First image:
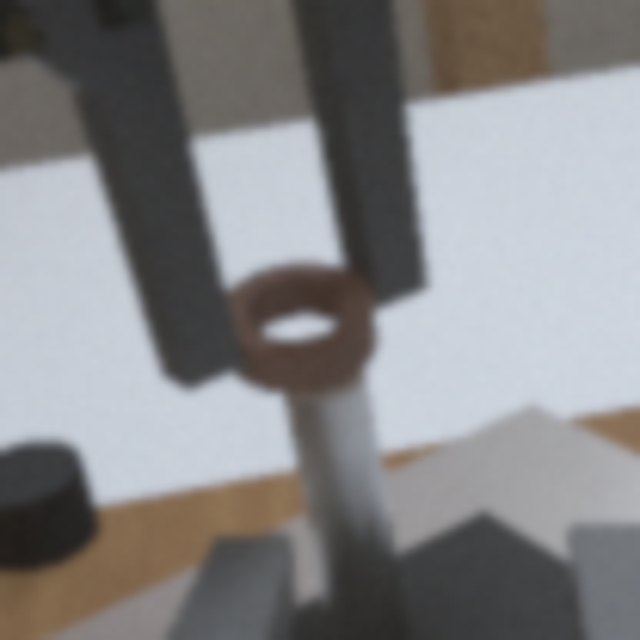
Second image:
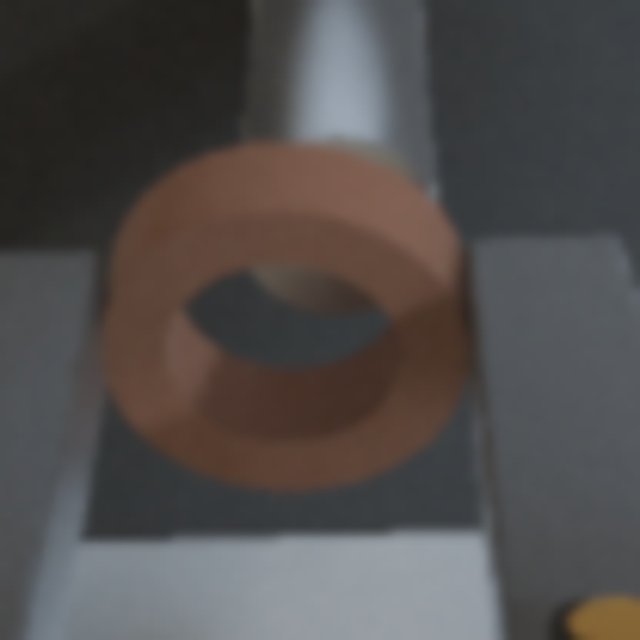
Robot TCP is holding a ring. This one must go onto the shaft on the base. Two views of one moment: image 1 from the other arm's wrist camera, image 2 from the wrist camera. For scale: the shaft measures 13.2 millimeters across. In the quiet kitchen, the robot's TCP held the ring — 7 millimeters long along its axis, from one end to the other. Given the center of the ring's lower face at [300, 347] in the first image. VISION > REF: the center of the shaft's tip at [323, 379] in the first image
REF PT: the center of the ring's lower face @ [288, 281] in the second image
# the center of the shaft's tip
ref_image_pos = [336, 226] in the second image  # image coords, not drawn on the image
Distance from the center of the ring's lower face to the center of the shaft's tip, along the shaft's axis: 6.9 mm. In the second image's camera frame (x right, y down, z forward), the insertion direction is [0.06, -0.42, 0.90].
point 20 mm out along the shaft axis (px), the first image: [301, 257]
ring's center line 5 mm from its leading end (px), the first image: [298, 320]
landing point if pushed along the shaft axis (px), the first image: [308, 388]
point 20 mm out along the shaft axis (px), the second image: [336, 369]
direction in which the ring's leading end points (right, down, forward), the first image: [0.06, 0.73, 0.68]
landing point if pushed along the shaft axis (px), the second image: [289, 235]

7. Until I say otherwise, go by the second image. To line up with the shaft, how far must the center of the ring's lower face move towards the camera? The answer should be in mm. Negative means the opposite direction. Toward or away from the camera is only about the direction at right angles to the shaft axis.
1

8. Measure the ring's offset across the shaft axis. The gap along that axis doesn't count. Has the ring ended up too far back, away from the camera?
Yes

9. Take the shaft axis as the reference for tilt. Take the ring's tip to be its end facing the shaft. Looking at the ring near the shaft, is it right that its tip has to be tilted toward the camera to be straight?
No

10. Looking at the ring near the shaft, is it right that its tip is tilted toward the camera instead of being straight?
Yes

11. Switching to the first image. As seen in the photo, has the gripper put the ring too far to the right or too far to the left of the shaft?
It has put it too far to the left.
